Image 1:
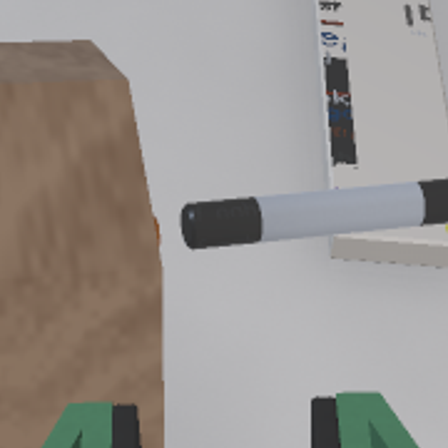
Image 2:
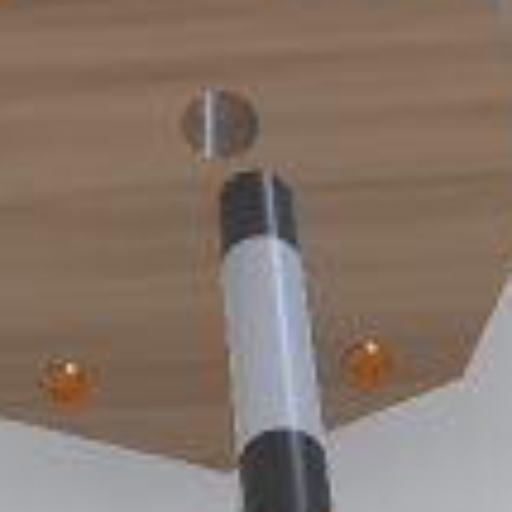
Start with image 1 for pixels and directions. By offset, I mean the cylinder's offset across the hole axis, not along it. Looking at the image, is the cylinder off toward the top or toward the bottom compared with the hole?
It's off toward the top of the image.
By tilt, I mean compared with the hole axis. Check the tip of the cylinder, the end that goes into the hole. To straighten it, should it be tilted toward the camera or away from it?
Away from it
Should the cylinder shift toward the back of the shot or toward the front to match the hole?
Toward the front
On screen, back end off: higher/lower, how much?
Higher, 2°
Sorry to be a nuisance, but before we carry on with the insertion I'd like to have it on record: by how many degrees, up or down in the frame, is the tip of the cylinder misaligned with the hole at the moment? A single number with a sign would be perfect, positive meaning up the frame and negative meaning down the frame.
-2°
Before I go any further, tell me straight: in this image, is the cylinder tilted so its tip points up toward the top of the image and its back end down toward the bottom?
No
